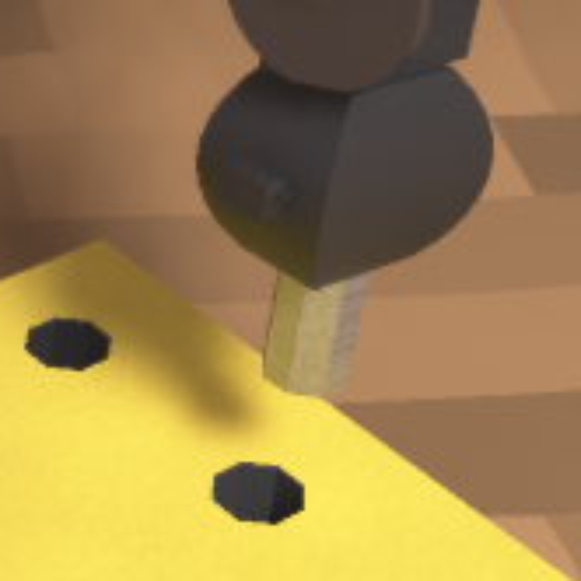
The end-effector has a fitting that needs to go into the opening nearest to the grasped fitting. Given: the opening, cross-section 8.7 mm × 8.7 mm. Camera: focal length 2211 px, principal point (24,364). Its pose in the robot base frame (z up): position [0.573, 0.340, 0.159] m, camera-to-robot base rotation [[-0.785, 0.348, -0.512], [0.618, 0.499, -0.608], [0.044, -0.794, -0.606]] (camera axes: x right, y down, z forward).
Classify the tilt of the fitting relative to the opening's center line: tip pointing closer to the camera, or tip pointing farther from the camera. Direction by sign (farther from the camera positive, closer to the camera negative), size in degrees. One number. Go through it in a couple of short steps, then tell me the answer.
If it were straight, the fitting would be seen about 53° from end-on
It's seen about 60° from end-on
Its top leans 60 - 53 = 7° farther from the camera, so its tip points closer to the camera
Answer: -7
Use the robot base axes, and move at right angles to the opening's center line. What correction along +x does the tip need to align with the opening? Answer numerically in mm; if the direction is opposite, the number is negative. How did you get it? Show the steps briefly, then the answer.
Move right ≈ -2.7 mm, along [-0.66, 0.75, 0.00]
Move farther from the camera ≈ -0.7 mm, along [-0.75, -0.66, 0.00]
x: -2.7 × -0.66 + -0.7 × -0.75 = 2.3 mm
Answer: 2.3
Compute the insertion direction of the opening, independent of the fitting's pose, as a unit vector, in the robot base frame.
[0.00, 0.00, -1.00]
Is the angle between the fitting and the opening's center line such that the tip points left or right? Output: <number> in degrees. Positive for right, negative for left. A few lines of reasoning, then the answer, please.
Tip at (303,375)
20 mm back along its center line: (339,190)
If it were straight, that would be at (329,201)
The difference has a component of 8.3 px right
At about 11.03 px/mm, that's 8.3 / 11.03 = 0.8 mm
Its top leans asin(0.8 / 20) = 2° that way, so its tip points left
Answer: -2
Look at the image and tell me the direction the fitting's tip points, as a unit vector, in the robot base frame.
[0.11, 0.05, -0.99]
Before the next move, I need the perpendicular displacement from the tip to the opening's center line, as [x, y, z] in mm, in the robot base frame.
[2.3, -1.5, 0.0]
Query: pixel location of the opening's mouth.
(258,492)
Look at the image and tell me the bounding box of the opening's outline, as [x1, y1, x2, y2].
[214, 463, 301, 522]
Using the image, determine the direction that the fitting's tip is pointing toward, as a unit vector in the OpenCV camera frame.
[-0.10, 0.85, 0.51]
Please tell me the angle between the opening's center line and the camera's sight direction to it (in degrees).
50 degrees
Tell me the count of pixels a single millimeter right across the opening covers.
10.0
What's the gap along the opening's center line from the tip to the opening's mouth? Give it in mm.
14.9 mm
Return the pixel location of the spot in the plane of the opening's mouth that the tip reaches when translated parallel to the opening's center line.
(285,492)
